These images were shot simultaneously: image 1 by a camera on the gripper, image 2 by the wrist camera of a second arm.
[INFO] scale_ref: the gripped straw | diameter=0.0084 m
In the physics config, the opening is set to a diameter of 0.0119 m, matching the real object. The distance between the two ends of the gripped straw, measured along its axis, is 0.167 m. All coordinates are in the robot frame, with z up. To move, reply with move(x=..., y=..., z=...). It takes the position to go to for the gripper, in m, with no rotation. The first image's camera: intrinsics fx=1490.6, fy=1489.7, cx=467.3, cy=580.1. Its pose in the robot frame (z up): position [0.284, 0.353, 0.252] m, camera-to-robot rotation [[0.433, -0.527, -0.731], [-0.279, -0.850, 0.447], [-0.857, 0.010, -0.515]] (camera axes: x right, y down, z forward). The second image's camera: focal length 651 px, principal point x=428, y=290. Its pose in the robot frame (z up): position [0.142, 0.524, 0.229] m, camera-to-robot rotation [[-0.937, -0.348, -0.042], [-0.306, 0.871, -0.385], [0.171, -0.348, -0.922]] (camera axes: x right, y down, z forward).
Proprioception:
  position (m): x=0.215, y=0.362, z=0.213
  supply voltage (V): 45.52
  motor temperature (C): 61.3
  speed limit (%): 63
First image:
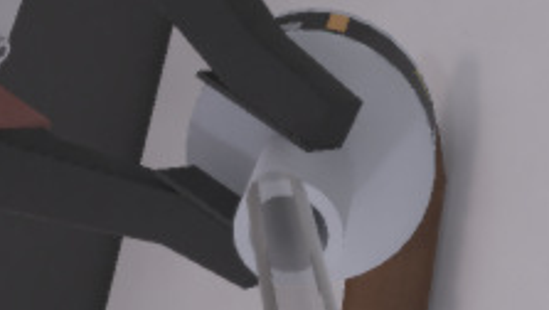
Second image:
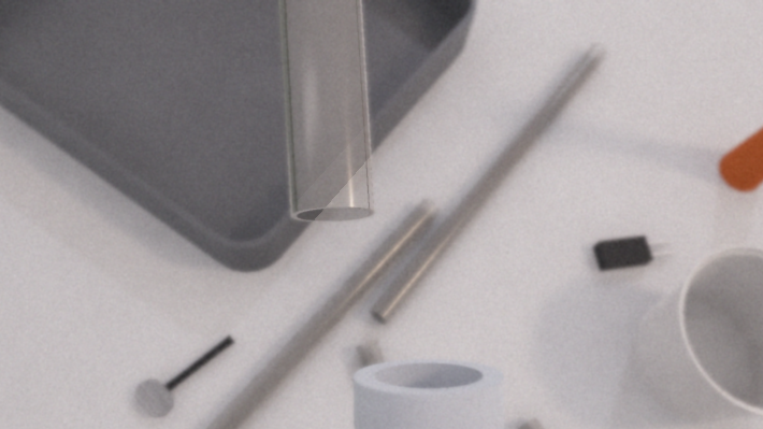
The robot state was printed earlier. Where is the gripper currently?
x=0.215, y=0.362, z=0.213
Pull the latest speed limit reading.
63%
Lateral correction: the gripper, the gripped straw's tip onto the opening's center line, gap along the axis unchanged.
move(x=0.206, y=0.357, z=0.211)
